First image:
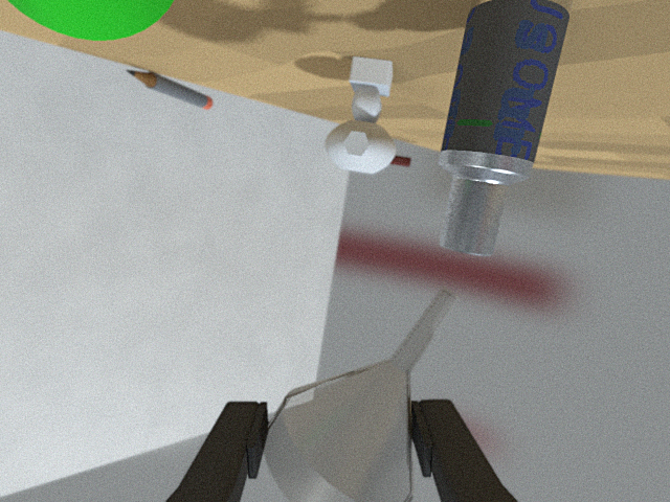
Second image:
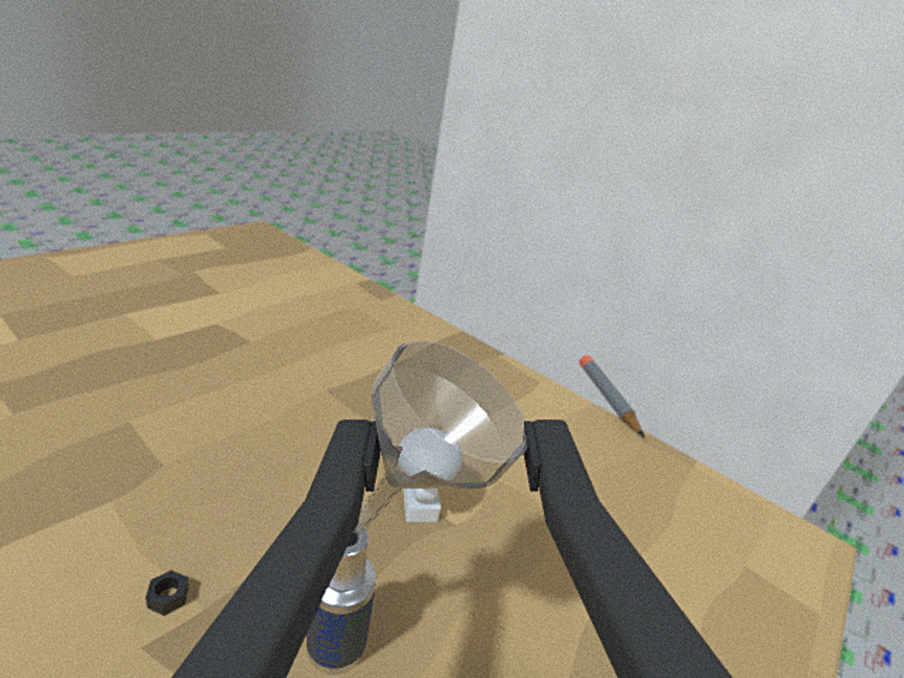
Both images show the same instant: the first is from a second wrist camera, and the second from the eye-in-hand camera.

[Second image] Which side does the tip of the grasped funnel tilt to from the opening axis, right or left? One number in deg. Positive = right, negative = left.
-22.9

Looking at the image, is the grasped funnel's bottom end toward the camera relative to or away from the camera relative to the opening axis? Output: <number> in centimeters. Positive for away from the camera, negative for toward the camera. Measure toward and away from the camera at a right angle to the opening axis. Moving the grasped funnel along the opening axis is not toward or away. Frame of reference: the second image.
-0.5

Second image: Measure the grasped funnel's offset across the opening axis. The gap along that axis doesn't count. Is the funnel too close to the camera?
Yes.

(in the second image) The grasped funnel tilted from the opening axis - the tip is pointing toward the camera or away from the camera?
Away

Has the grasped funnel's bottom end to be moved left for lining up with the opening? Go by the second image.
Yes

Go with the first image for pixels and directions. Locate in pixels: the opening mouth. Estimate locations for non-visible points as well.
[465, 249]

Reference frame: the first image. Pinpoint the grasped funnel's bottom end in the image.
[451, 291]

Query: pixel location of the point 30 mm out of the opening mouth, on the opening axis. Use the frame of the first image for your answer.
[441, 356]

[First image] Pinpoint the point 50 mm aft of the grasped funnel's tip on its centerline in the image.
[346, 443]

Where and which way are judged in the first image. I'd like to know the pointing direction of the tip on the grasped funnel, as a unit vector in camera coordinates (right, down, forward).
[0.53, -0.84, -0.14]

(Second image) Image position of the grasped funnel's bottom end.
[357, 526]

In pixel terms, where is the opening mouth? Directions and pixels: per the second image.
[347, 536]

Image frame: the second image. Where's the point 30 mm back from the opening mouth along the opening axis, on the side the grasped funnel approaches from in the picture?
[355, 467]

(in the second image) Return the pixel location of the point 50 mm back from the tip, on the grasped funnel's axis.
[444, 418]

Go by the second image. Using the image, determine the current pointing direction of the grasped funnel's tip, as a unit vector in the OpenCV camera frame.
[-0.54, 0.72, 0.44]

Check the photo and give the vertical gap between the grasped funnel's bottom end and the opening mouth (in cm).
1.1 cm

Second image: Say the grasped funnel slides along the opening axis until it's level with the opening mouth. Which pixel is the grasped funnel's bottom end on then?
[354, 549]

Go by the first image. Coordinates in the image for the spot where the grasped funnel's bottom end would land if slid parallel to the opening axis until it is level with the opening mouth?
[459, 251]

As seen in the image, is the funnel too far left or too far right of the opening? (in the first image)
Too far left

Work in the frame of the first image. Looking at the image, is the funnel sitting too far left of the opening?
Yes
